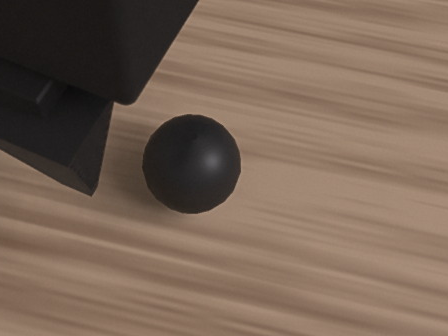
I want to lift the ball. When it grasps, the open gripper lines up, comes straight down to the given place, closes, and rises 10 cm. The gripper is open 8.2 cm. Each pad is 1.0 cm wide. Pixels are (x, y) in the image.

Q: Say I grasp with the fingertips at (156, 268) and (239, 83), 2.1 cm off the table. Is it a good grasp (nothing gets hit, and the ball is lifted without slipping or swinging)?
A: Yes
